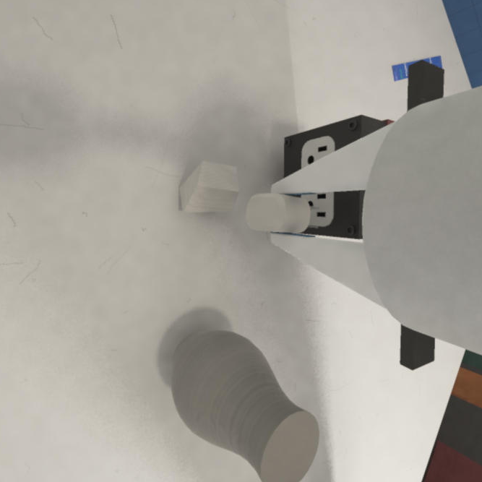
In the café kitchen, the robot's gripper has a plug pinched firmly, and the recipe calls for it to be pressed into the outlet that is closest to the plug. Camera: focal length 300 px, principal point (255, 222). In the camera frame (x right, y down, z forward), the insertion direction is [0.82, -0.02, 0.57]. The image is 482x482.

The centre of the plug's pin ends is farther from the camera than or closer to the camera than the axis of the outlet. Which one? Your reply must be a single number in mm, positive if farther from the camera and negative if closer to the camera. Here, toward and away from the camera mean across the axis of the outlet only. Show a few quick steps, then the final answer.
Tip at (309, 217), outlet at (315, 205)
Gap along the axis ≈ 4.5 mm
Pushed straight in, it lands at (314, 217)
Its miss has a component of 1.8 px farther from the camera
Scale that way ≈ 1.02 px/mm
Offset = 1.8 / 1.02 = 1.8 mm
Answer: 1.8

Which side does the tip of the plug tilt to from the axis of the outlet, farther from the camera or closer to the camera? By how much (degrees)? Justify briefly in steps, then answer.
Tip at (309, 217)
30 mm back along its center line: (280, 214)
If it were straight, that would be at (276, 217)
The difference has a component of 3.8 px closer to the camera
At about 0.97 px/mm, that's 3.8 / 0.97 = 3.9 mm
Its back end leans asin(3.9 / 30) = 7° that way, so its tip points farther from the camera
Answer: Farther, 7°

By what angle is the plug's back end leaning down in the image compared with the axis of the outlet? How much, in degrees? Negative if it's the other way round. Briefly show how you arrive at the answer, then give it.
Tip at (309, 217)
30 mm back along its center line: (280, 214)
If it were straight, that would be at (276, 217)
The difference has a component of 3.8 px up in the image
At about 1.54 px/mm, that's 3.8 / 1.54 = 2.5 mm
Its back end leans asin(2.5 / 30) = 5° that way, so its tip points down in the image
Answer: -5

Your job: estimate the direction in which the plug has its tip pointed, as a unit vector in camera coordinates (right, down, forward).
[0.74, 0.06, 0.67]

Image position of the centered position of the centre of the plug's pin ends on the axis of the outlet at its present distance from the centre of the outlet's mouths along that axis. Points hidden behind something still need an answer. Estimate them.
(311, 205)
